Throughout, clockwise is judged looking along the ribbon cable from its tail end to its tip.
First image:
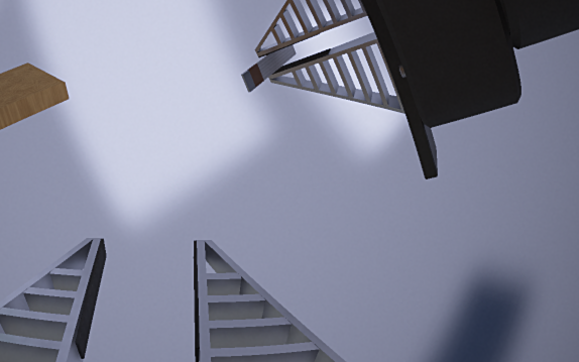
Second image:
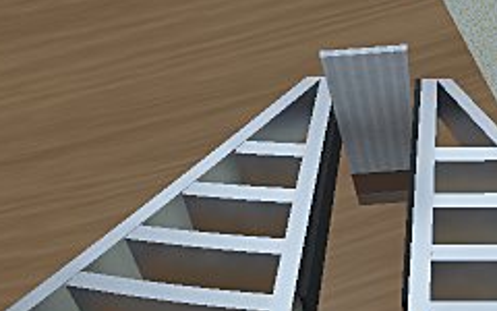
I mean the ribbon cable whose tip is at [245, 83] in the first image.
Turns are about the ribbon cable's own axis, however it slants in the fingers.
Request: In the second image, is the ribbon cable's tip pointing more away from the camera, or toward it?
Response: Away
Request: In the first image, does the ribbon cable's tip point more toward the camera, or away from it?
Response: Toward
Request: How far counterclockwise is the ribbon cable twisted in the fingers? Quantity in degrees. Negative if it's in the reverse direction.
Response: 7
